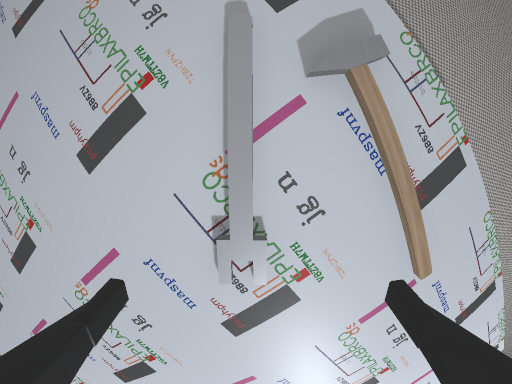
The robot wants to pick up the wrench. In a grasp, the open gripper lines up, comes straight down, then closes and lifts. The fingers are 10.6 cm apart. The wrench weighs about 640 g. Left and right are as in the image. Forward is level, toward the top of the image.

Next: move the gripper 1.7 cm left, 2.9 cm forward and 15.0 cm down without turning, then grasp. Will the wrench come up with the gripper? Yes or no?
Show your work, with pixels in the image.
Open fingertips: (182, 170) and (296, 170)
Their height above the table: 0.4 cm
Way in: clear.
The fingers overlap it by 0.9 cm from their tips.
Width at the pads: 2.1 cm
Once gripped, the pads press on it head-on.
Weight: about 640 g
Center of mass: (240, 166), 0.3 cm horizontally from the middle of where it's gripped
The pads can hold that.
Answer: Yes
